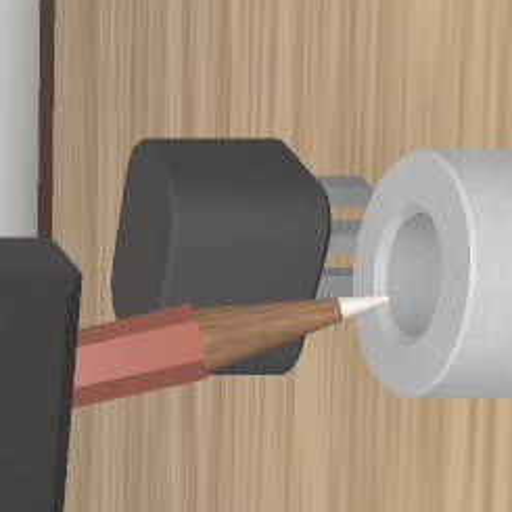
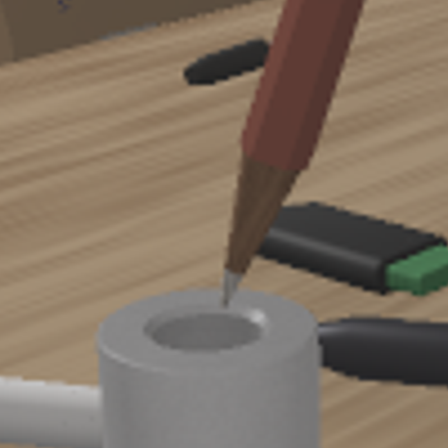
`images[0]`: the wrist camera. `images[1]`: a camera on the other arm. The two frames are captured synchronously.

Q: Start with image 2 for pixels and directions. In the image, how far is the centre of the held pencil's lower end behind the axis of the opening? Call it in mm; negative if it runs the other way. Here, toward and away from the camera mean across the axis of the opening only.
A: 1.5

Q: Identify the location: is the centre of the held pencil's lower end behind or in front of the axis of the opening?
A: behind

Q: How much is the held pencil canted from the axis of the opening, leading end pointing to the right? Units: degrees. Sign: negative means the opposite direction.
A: -20

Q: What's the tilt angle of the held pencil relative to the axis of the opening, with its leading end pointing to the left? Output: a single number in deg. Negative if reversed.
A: 20

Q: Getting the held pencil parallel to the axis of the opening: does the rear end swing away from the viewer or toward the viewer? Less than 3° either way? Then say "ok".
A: ok

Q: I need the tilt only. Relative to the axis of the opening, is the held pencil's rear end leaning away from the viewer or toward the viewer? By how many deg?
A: toward, 1°
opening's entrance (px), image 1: (405, 275)
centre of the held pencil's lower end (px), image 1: (387, 298)
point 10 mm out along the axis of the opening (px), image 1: (310, 275)
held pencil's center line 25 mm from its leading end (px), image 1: (145, 353)
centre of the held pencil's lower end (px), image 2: (222, 306)
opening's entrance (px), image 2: (207, 326)
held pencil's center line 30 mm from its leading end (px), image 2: (303, 68)
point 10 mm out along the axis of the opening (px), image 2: (203, 245)
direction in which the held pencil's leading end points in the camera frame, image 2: [-0.29, 0.94, 0.19]
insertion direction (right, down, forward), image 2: [0.05, 0.99, 0.16]
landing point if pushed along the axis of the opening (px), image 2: (222, 321)
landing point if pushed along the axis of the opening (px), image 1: (404, 298)

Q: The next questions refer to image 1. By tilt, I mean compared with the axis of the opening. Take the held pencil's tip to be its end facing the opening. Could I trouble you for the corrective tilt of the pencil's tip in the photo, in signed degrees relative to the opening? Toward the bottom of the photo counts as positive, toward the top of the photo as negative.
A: +14°

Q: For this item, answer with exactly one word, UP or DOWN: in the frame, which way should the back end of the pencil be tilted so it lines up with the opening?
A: UP
